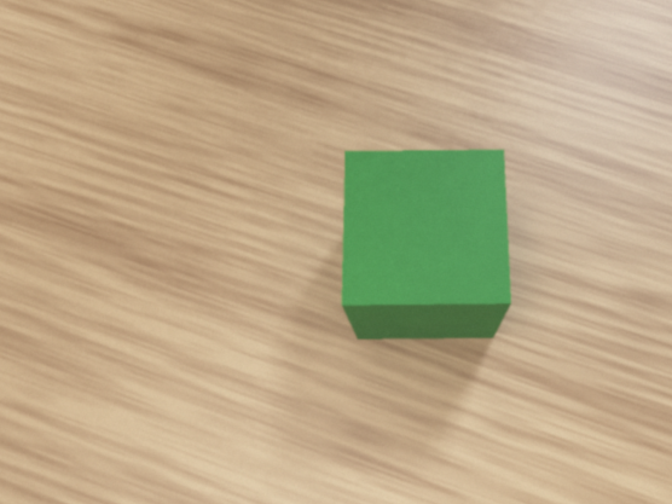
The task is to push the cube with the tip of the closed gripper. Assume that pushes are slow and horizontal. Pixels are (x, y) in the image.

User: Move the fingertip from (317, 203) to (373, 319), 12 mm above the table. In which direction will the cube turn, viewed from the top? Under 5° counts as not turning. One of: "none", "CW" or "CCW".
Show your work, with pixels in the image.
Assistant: In the image, it goes mostly down.
The center of mass is at (425, 251). Projected to the push's height, it's at (424, 261).
The push's line passes left of the center of mass.
Pushing down, left of the center of mass, turns it counterclockwise.
Answer: CCW
